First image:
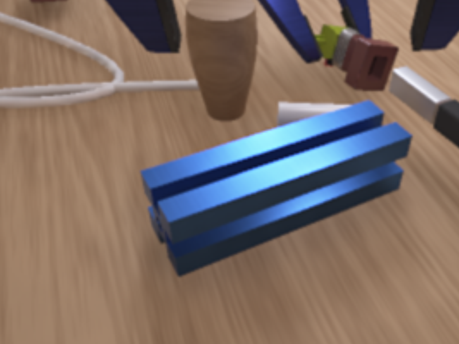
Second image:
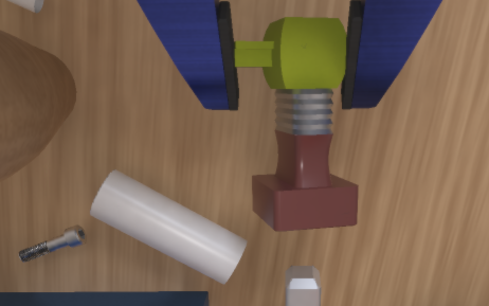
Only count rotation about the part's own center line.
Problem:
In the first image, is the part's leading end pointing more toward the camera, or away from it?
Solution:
Toward
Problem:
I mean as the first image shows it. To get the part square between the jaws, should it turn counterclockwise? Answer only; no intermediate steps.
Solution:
Yes
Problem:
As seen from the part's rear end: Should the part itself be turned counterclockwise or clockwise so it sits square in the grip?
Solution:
Clockwise
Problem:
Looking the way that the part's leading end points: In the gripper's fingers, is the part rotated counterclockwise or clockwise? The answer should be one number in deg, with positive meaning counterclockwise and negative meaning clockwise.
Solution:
+17
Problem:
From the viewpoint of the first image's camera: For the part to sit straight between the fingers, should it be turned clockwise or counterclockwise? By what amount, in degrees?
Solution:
Counterclockwise, 17°
